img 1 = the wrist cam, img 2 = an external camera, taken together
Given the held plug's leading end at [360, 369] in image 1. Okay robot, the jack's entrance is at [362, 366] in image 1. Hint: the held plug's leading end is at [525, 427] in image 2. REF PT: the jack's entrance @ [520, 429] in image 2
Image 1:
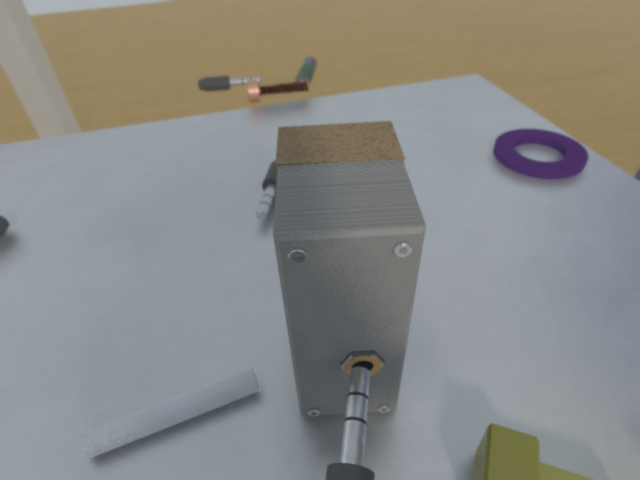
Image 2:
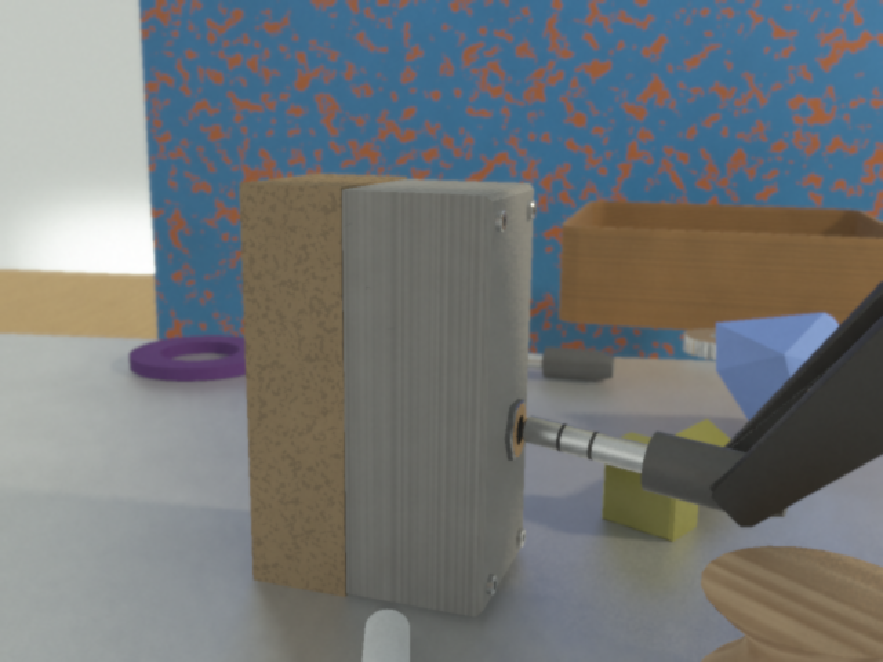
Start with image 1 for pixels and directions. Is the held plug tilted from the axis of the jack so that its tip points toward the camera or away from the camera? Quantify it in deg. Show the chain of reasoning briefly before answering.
If it were straight, the held plug would be seen about 59° from end-on
It's seen about 62° from end-on
Its rear end leans 62 - 59 = 3° away from the camera, so its tip points toward the camera
=> 3° toward

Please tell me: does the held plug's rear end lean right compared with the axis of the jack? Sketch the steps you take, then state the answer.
Tip at [360, 369]
30 mm back along its center line: [350, 471]
If it were straight, that would be at [372, 469]
The difference has a component of 22.4 px left
At about 3.74 px/mm, that's 22.4 / 3.74 = 6.0 mm
Its rear end leans asin(6.0 / 30) = 12° that way, so its tip points right
=> No
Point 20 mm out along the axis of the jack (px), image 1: [370, 428]
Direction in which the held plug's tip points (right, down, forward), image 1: [0.15, -0.71, 0.69]
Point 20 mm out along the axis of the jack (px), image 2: [606, 440]
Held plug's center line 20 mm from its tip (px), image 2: [607, 449]
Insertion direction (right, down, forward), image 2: [-0.95, -0.08, 0.31]
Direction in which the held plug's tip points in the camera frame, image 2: [-0.86, -0.19, 0.47]
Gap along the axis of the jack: 1.5 mm
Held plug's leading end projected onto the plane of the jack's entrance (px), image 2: [519, 427]
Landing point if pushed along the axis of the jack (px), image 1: [359, 365]

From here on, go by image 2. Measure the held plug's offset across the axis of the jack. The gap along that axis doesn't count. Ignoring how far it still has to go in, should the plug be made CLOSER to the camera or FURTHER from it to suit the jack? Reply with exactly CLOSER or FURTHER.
FURTHER

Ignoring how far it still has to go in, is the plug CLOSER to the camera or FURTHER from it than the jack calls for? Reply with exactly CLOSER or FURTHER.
CLOSER
